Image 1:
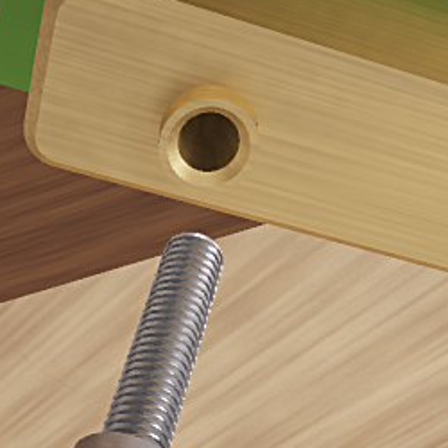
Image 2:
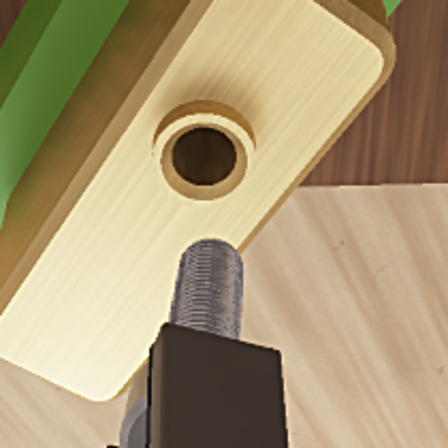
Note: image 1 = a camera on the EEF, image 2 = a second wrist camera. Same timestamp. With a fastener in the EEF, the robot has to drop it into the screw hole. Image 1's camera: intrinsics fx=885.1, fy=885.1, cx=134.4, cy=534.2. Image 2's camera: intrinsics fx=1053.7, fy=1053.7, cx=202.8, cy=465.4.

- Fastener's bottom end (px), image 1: [194, 255]
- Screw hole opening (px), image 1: [208, 148]
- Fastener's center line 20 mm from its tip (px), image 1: [157, 371]
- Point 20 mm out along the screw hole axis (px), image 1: [209, 226]
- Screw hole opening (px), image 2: [204, 162]
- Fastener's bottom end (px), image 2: [211, 267]
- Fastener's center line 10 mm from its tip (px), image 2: [207, 301]
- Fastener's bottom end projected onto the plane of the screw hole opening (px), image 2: [211, 151]
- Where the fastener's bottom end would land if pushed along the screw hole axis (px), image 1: [195, 145]

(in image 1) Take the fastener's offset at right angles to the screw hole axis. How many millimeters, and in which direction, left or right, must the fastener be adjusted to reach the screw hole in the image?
1.9 mm, right

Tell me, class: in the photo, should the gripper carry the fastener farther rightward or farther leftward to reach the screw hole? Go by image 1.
It should carry it farther rightward.

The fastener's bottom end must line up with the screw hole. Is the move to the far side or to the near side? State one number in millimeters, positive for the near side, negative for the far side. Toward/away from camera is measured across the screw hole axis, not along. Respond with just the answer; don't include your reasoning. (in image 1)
-0.5

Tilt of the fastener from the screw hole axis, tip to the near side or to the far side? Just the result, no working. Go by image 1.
Near side

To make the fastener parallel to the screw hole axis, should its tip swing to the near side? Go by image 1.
No

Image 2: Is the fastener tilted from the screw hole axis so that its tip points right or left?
Right

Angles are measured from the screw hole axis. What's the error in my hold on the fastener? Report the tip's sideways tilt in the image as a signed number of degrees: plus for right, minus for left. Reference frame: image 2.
3°
